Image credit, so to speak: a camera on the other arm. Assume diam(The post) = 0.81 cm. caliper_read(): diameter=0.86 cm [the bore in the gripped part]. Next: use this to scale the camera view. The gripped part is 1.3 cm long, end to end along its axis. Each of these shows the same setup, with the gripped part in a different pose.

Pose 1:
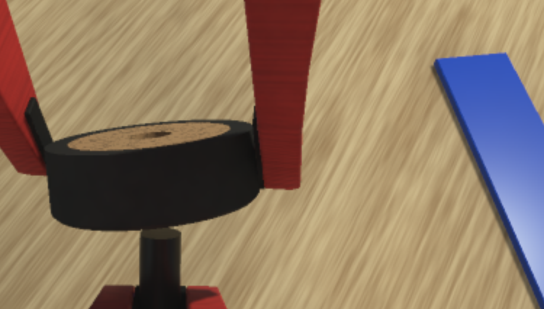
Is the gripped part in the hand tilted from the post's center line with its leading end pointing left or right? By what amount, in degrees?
Right, 6°
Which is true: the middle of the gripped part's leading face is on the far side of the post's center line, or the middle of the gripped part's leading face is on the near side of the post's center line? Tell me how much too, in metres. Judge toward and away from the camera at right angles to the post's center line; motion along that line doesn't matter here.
Near side, 0.003 m
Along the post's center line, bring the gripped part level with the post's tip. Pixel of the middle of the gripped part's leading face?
(155,237)
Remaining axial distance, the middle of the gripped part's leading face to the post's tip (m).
0.007 m

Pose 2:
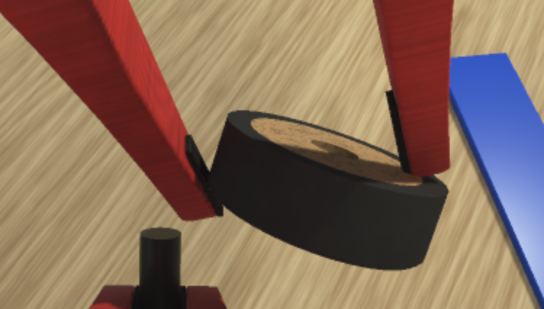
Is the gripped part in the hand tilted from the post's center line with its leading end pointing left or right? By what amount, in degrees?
Left, 16°
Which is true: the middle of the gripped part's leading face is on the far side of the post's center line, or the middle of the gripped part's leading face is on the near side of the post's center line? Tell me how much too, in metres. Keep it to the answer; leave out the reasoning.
Near side, 0.010 m
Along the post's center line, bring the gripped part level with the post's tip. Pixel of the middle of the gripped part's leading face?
(311,253)
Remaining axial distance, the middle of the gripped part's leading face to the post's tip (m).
0.007 m

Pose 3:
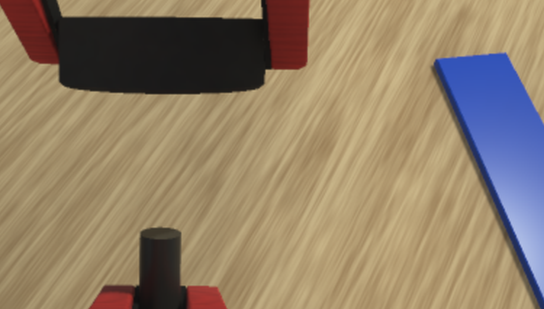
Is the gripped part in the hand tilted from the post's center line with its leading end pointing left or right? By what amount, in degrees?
0°
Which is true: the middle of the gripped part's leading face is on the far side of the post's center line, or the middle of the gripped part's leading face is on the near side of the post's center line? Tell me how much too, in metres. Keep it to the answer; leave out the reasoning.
0.000 m
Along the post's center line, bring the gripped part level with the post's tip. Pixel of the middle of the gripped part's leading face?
(160,233)
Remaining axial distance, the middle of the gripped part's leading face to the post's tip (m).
0.029 m

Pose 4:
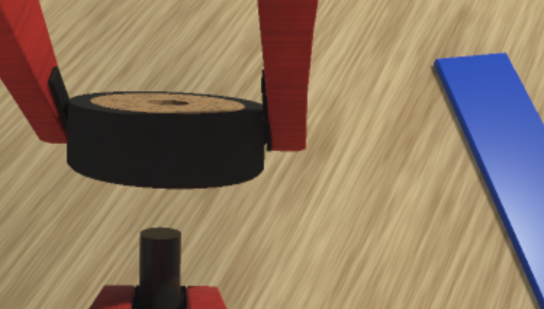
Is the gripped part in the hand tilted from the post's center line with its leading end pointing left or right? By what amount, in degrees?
Left, 2°
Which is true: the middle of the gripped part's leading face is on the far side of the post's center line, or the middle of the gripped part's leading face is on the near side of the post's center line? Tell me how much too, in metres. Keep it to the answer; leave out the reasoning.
Far side, 0.005 m
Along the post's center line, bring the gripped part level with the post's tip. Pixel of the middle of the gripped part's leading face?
(164,225)
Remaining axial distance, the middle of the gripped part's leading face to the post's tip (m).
0.012 m

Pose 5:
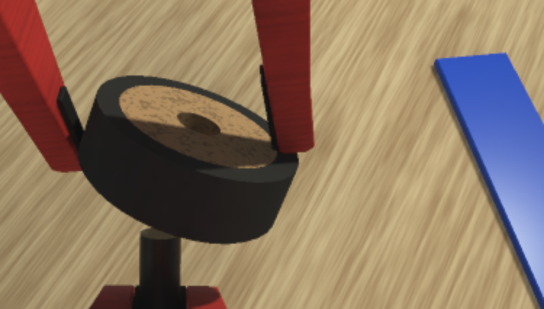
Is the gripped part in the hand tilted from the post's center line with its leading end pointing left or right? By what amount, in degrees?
Left, 18°
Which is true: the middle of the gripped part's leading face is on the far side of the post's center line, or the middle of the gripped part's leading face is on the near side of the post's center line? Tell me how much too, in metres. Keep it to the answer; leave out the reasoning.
Near side, 0.002 m
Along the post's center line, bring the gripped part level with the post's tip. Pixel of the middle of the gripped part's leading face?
(175,236)
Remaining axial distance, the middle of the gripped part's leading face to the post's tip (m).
0.010 m

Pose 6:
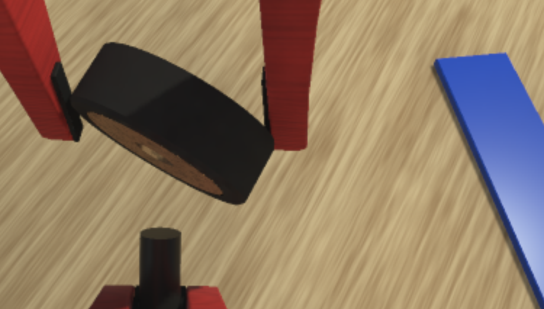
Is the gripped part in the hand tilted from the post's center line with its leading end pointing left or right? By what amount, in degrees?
Left, 30°
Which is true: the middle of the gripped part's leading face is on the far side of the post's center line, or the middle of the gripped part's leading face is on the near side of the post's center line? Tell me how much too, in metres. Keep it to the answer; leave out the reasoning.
0.000 m
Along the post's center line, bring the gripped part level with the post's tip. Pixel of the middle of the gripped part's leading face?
(153,232)
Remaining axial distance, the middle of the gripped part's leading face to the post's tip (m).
0.015 m

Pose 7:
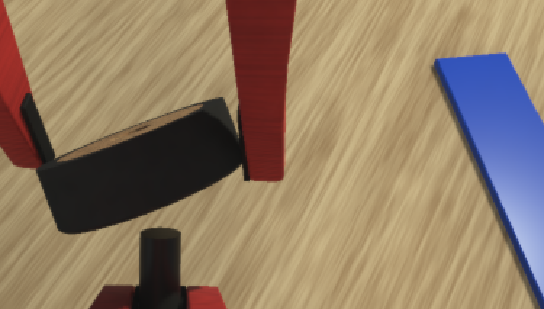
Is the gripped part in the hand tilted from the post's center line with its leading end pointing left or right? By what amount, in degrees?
Right, 21°
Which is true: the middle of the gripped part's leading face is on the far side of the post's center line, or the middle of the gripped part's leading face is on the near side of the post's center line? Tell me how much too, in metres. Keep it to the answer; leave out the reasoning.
Far side, 0.003 m
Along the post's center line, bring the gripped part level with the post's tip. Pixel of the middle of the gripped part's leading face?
(153,229)
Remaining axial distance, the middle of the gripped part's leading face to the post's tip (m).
0.007 m
